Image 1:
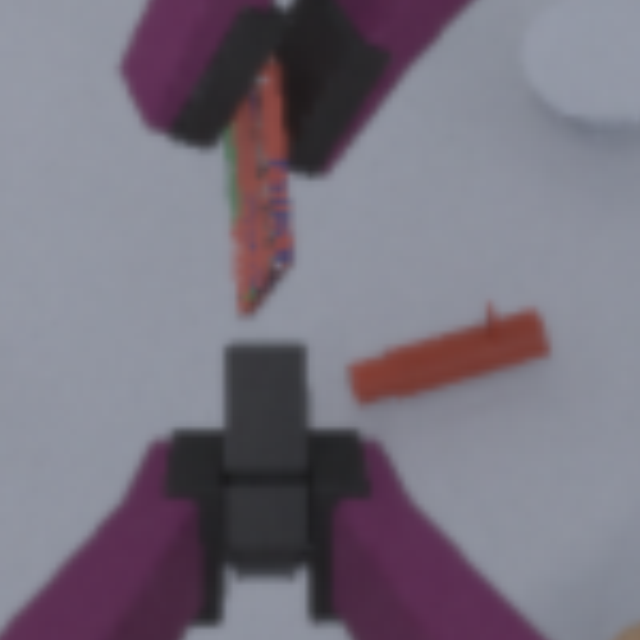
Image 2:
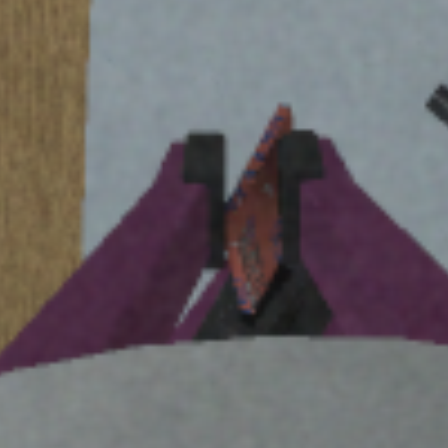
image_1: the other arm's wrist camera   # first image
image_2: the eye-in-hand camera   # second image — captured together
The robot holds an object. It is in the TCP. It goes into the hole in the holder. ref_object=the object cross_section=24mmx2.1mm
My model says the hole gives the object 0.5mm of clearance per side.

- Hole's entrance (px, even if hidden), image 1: [265, 369]
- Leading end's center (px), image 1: [265, 291]
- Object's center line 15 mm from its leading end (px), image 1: [254, 171]
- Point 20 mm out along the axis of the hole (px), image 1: [265, 206]
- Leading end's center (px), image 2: [274, 258]
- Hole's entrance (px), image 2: [282, 272]
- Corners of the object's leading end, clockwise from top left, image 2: [294, 205], [305, 208], [253, 314], [242, 311]
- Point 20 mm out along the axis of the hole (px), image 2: [279, 222]
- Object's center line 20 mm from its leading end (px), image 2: [263, 200]
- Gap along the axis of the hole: 9 mm
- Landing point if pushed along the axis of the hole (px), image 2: [275, 280]
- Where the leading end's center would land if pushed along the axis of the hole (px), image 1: [265, 366]
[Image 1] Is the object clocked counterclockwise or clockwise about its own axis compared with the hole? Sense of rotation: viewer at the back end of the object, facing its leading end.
Counterclockwise
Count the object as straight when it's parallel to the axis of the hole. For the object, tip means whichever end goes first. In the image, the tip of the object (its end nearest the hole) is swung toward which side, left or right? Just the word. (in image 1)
right
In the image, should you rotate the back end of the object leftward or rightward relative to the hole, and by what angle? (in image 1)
Rightward, 5°
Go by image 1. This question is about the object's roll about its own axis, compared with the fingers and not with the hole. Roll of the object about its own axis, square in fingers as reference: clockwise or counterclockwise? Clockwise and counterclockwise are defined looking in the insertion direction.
Clockwise
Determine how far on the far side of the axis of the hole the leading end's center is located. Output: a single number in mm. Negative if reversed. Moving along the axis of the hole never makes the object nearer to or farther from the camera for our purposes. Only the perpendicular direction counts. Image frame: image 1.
-2
